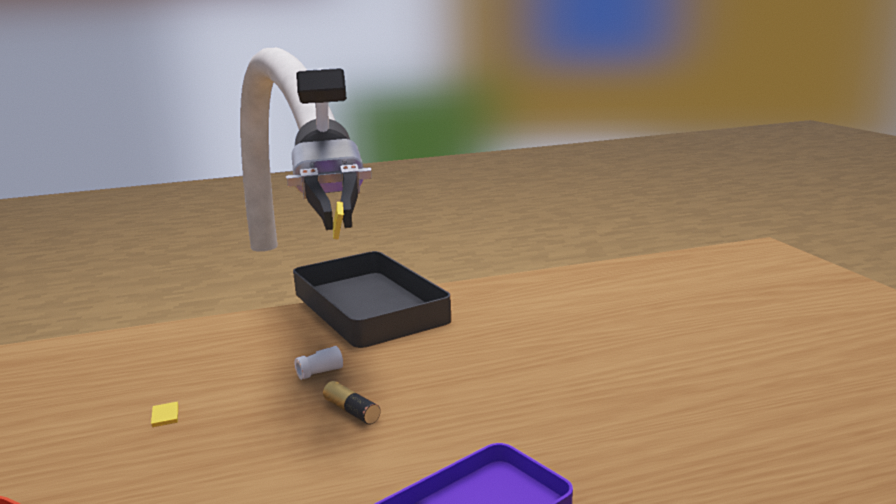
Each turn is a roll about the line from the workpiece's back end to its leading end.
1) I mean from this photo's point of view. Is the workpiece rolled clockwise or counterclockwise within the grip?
Clockwise
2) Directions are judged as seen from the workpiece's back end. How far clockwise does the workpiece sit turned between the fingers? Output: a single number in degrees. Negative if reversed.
-15
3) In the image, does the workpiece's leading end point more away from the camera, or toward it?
Toward
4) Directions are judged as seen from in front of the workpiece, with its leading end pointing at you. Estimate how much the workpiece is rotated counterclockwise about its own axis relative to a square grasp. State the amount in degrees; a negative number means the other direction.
-15
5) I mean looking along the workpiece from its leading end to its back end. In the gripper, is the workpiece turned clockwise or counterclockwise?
Clockwise
